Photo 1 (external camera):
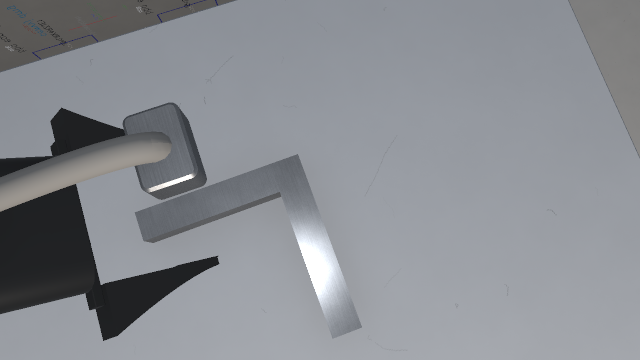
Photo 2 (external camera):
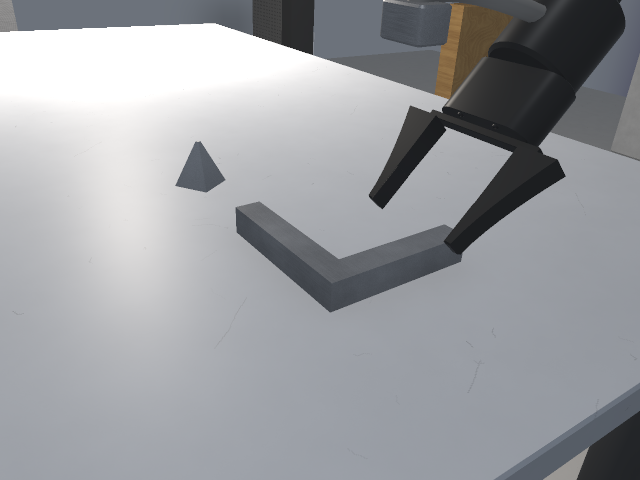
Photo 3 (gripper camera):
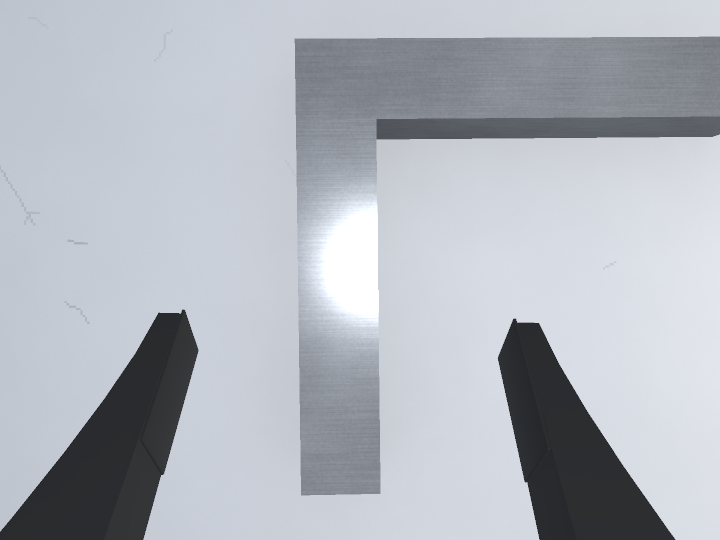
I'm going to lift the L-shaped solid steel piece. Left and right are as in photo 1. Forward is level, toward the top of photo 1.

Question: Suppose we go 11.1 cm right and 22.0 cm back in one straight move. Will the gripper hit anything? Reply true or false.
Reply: false
